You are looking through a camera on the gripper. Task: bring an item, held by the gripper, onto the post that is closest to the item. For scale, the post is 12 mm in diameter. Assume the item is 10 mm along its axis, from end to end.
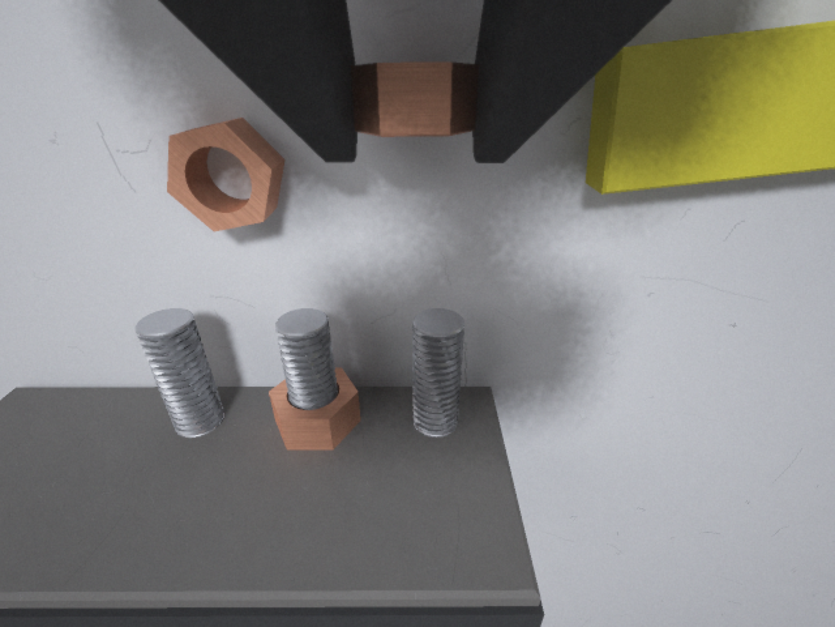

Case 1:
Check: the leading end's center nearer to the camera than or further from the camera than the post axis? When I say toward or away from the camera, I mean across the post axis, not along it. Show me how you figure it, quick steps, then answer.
Leading end at (415, 131), post at (438, 320)
Gap along the axis ≈ 38.7 mm
Pushed straight on, it lands at (415, 315)
Its miss has a component of 3.9 px further from the camera
Scale that way ≈ 2.32 px/mm
Offset = 3.9 / 2.32 = 1.7 mm
Answer: further
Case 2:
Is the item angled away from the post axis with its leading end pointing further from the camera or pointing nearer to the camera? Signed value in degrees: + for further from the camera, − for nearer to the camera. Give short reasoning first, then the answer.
If it were straight, the item would be seen about 83° from end-on
It's seen about 85° from end-on
Its back end leans 85 - 83 = 2° further from the camera, so its leading end points nearer to the camera
Answer: -2
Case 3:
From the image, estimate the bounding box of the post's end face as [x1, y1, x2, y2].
[413, 307, 464, 334]
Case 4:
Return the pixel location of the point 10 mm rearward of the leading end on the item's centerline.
(414, 66)
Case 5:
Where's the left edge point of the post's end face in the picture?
(413, 319)
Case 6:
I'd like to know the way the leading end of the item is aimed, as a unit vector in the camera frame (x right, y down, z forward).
[0.01, 0.88, 0.47]
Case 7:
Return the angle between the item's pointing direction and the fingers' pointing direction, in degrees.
47 deg
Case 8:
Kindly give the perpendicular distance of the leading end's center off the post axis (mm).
5.6 mm
